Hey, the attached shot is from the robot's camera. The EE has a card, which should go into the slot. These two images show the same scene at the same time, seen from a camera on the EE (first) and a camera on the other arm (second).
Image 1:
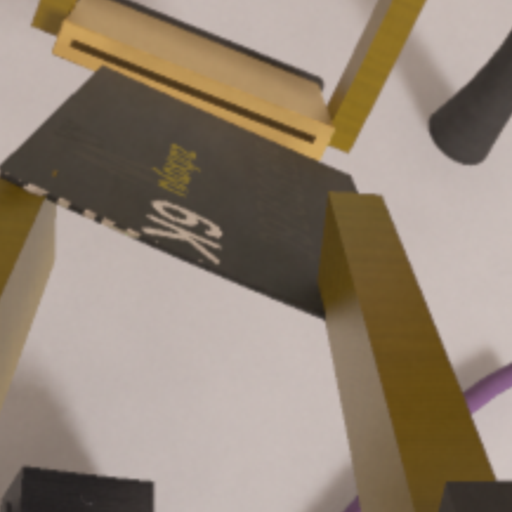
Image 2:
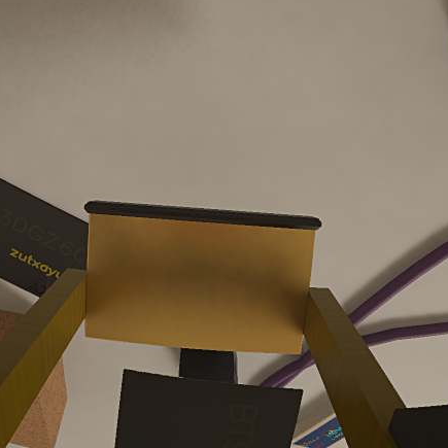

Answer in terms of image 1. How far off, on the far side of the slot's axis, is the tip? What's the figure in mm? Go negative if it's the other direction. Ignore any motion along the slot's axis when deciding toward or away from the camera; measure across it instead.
3
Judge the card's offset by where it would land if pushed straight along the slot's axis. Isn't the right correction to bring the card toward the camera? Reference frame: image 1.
Yes
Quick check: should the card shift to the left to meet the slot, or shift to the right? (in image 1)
It should shift to the left.
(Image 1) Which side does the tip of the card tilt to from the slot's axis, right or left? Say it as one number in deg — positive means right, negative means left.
1.7
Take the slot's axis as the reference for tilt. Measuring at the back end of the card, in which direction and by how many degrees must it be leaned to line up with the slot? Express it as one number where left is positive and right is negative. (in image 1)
-1.7°
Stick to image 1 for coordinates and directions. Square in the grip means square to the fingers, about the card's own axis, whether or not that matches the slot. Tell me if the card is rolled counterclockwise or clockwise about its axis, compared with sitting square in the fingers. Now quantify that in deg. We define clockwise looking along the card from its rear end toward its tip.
Clockwise, 19.9°
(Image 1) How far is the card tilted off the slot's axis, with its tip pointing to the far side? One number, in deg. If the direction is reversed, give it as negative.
5.9
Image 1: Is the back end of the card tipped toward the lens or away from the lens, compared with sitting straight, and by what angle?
Toward the lens, 5.9°
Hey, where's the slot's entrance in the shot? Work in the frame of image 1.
(193, 92)
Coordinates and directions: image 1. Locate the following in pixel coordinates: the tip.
(226, 122)
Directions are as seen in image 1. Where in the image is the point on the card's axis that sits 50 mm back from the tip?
(220, 188)
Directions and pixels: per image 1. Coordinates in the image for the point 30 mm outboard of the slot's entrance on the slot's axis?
(189, 137)
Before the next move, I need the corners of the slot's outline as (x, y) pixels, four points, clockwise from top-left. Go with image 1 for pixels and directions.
(74, 39), (314, 135), (310, 143), (71, 47)
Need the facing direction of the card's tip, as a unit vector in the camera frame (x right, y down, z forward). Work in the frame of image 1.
[0.06, -0.08, 0.99]
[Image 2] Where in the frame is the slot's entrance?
(192, 344)
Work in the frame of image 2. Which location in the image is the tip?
(215, 381)
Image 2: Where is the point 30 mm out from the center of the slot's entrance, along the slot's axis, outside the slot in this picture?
(185, 432)
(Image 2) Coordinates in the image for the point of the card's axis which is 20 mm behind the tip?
(204, 439)
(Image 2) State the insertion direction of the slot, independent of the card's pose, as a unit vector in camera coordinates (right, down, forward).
[0.07, -1.00, -0.05]
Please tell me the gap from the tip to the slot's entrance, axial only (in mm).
12 mm
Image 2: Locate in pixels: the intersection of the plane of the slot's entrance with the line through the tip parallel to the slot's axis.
(218, 345)
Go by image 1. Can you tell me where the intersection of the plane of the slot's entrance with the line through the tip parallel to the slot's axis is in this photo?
(226, 106)
